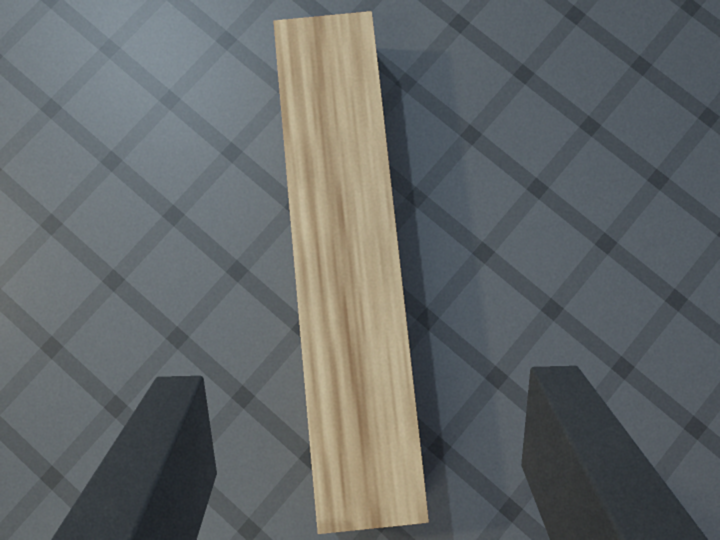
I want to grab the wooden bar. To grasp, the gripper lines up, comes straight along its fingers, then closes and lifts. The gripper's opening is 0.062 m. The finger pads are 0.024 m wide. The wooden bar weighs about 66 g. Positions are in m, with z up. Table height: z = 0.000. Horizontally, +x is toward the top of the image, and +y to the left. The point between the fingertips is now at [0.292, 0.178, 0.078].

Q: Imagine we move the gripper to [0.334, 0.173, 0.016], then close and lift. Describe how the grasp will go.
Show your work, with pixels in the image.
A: Open fingertips: [279, 266] and [480, 260]
Their height above the table: 0.016 m
Way in: clear.
The fingers overlap it by 0.015 m from their tips.
Width at the pads: 0.030 m
Once gripped, the pads press on it head-on.
Weight: about 66 g
Center of mass: [347, 262]
The pads can hold that.
Answer: It's held firmly, and lifts cleanly.
